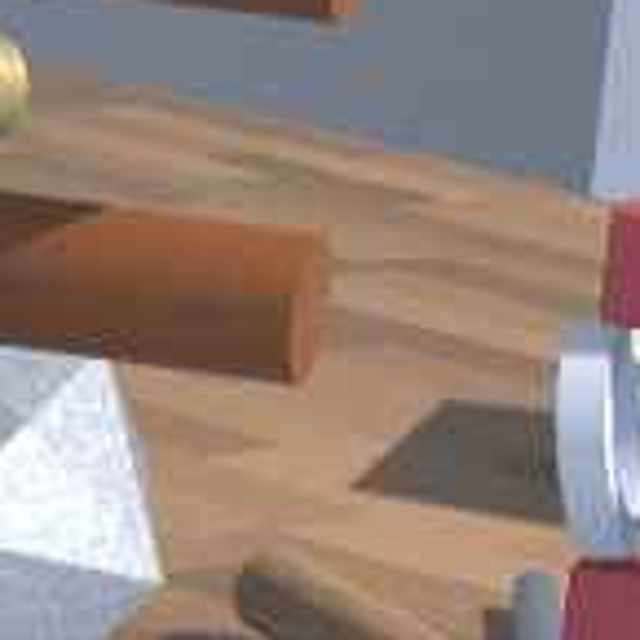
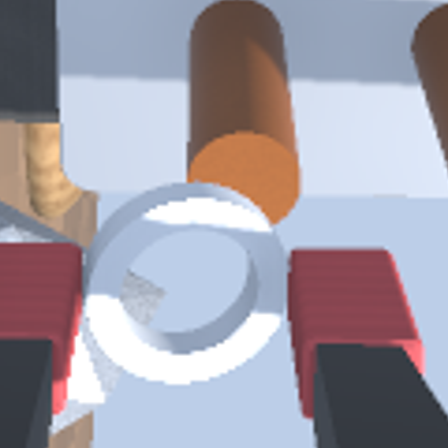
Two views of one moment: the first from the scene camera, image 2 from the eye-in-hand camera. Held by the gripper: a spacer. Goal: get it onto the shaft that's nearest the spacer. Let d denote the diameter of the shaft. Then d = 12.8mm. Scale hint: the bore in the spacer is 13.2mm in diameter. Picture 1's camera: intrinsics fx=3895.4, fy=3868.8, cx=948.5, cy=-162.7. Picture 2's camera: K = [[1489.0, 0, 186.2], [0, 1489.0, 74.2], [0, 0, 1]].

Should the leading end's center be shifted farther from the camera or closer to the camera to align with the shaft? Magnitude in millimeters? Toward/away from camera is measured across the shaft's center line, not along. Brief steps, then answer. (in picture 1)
Picture 1: leading end at (584, 439), shaft at (311, 309)
Picture 2: leading end at (181, 272), shaft at (244, 183)
Let g be the gap along the axis, d the offset away from picture 1's camera, and s the offset downward in picture 1
s ≈ 7.4 mm
In picture 1 it looks 23.2 mm out along the axis: 0.98 g + 0.22 d = 23.2
In picture 2 it looks 8.1 mm out along the axis: 0.49 g + 0.84 d - 0.25 s = 8.1
Solving: g = 24.2 mm, d = -2.3 mm
Answer: 2.3 mm farther

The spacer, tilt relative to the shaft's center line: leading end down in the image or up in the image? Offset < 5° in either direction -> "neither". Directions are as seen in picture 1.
Down

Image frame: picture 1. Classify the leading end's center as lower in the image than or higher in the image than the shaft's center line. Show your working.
Leading end at (584, 439), shaft at (311, 309)
Gap along the axis ≈ 24.3 mm
Pushed straight on, it lands at (290, 398)
Its miss has a component of 91.2 px down in the image
Scale that way ≈ 12.3 px/mm
Offset = 91.2 / 12.3 = 7.4 mm
Answer: Lower

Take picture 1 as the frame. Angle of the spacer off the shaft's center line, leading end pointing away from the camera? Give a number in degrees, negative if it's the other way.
6
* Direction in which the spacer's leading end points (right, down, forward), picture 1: [-0.99, 0.09, 0.14]
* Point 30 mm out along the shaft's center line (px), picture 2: (252, 340)
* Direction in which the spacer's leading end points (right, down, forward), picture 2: [-0.21, -0.36, 0.91]
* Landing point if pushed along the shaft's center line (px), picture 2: (183, 152)

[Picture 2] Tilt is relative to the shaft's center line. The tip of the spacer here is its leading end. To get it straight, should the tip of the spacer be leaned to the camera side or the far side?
Lean it 3° to the camera side.
